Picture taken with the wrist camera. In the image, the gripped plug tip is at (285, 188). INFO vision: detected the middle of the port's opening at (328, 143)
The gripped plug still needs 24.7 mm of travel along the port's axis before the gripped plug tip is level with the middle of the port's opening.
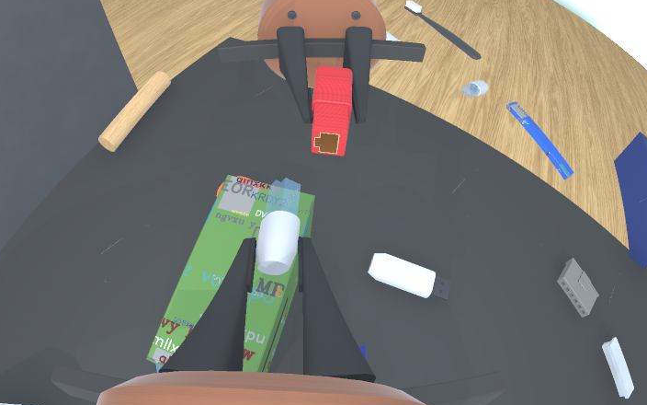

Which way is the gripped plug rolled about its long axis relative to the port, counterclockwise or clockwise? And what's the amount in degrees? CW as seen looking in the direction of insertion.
31° clockwise
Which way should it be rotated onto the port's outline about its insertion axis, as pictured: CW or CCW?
CCW
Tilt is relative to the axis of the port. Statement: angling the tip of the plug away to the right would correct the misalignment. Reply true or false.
true
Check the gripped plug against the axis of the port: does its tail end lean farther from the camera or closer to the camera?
Closer
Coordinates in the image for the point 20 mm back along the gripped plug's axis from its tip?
(278, 233)
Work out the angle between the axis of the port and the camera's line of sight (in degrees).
50
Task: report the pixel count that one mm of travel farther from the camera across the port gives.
1.5
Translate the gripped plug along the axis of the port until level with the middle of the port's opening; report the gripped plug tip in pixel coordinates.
(294, 138)
